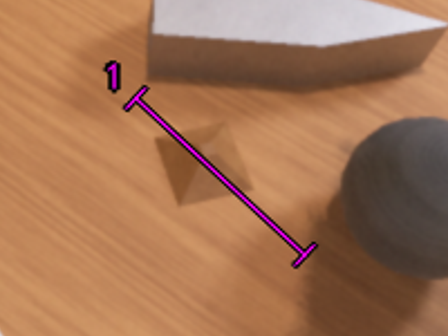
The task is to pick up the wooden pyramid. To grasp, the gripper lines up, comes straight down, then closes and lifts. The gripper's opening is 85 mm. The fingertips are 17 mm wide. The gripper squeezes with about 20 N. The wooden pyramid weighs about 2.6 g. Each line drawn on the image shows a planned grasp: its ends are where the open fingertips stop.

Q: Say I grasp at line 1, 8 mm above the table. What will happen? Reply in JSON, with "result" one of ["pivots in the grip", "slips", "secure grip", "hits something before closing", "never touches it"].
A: {"result": "slips"}
